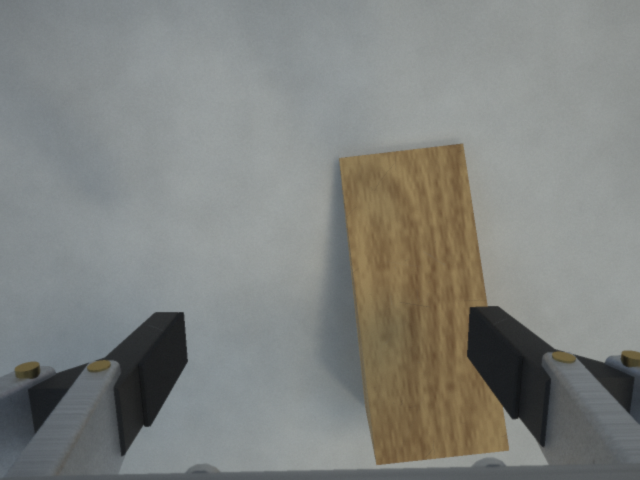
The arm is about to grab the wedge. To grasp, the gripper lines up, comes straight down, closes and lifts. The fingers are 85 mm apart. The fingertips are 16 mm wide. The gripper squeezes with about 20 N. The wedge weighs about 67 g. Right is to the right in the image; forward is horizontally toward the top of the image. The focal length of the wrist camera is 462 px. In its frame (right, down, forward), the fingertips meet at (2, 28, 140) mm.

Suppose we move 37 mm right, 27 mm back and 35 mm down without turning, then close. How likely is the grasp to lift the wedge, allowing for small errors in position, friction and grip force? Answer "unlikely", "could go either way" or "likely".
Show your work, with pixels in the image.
Open fingertips: (310, 364) and (527, 359)
Their height above the table: 20 mm
Way in: clear.
The fingers overlap it by 12 mm from their tips.
Width at the pads: 49 mm
Once gripped, the pads press on it about 5° from head-on.
Weight: about 67 g
Center of mass: (419, 330), 11 mm horizontally from the middle of where it's gripped
The pads can hold that.
Answer: likely

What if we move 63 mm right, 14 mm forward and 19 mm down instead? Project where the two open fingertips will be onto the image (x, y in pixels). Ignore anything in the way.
(387, 274) and (638, 270)

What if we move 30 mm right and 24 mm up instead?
(281, 376) and (619, 369)
